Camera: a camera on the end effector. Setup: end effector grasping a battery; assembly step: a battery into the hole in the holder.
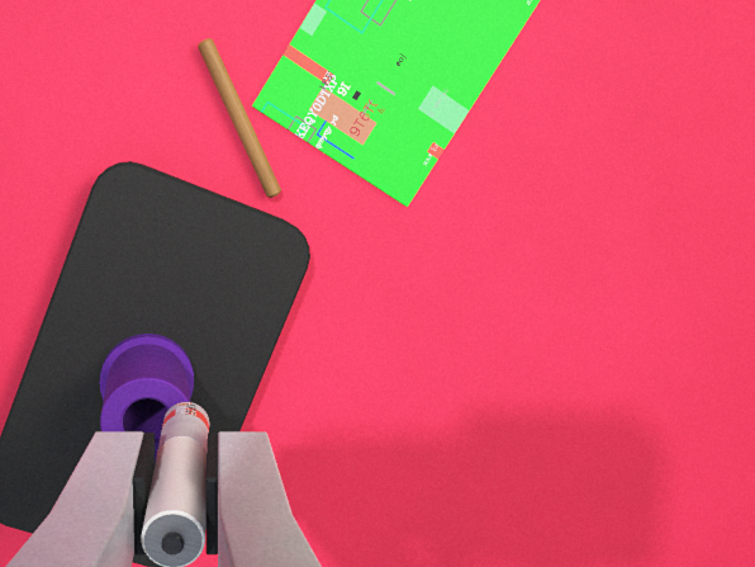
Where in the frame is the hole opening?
(147, 422)
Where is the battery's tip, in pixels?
(186, 422)
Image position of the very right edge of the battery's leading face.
(208, 422)
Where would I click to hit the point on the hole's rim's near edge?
(145, 399)
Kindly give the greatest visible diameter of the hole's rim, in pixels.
49 px
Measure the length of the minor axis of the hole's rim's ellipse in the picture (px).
45 px
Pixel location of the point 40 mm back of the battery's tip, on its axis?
(174, 526)
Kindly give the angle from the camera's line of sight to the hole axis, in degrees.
24 degrees
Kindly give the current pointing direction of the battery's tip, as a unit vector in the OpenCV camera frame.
[0.00, -0.19, 0.98]
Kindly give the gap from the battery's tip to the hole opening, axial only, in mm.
4.8 mm
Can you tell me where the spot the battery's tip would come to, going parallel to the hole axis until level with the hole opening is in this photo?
(185, 414)
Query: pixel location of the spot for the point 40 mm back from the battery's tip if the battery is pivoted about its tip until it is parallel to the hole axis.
(199, 522)
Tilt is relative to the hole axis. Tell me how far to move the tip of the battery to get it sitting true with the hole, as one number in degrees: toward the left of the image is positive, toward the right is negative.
6°
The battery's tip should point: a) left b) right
a
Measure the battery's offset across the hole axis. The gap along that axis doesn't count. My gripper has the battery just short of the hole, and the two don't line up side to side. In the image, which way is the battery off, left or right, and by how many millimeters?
Right, 9.1 mm
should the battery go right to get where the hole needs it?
no
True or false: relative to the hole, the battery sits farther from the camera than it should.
False
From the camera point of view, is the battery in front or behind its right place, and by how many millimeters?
In front, 1.2 mm
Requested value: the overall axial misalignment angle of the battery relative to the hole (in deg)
6 degrees
